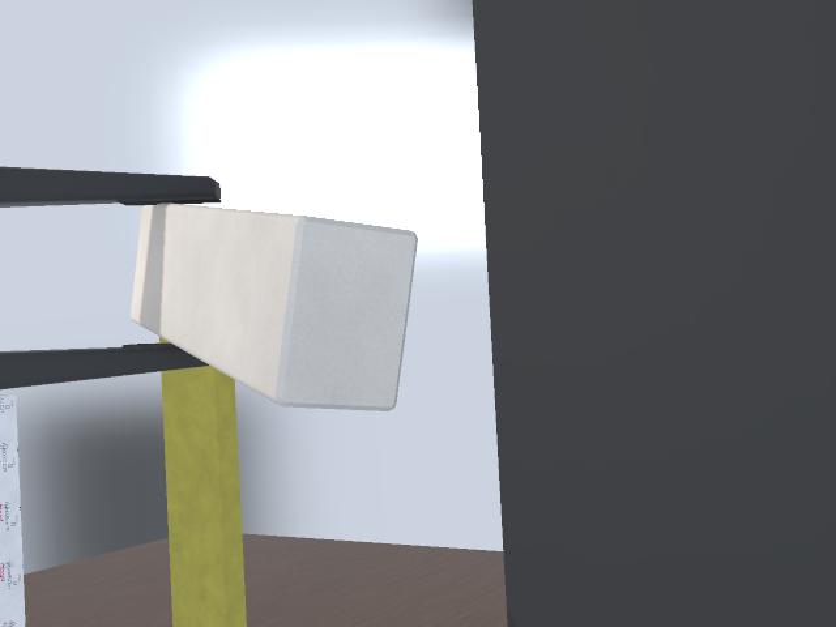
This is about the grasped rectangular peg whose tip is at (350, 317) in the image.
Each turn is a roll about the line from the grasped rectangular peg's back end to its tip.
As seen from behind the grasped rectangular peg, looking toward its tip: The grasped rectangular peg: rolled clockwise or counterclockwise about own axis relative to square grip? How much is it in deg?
Counterclockwise, 7°
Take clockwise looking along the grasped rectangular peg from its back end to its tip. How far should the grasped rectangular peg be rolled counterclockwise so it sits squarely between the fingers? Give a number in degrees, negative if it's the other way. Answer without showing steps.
-7
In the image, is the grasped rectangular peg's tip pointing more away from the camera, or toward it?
Toward
